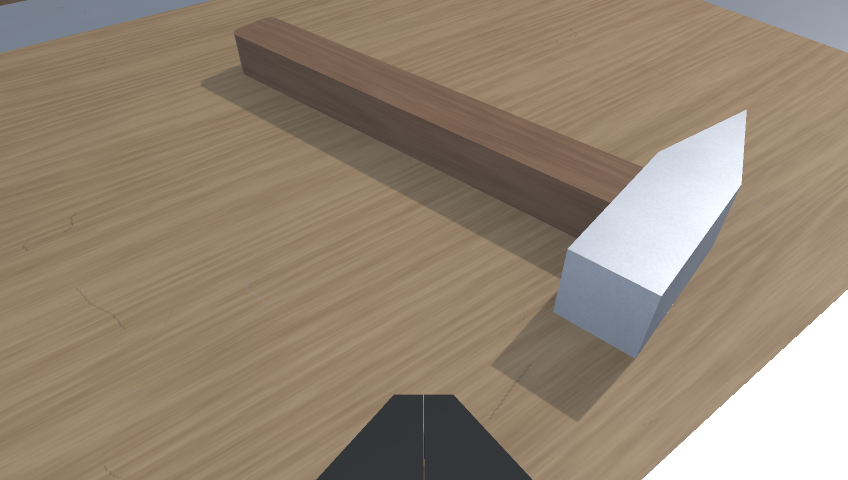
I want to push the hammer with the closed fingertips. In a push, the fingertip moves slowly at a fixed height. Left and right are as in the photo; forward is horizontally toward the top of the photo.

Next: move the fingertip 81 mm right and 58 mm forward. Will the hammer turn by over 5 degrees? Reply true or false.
true
